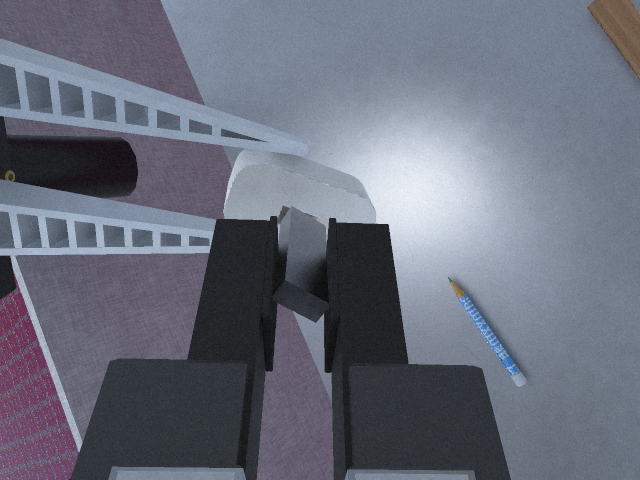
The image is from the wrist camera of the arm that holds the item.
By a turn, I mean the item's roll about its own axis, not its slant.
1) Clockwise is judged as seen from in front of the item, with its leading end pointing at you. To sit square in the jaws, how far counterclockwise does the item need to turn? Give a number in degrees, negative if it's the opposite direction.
-31.1
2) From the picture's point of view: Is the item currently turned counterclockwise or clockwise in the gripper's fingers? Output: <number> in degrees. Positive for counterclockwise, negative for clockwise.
-31.1
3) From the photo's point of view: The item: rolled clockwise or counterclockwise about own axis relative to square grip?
clockwise
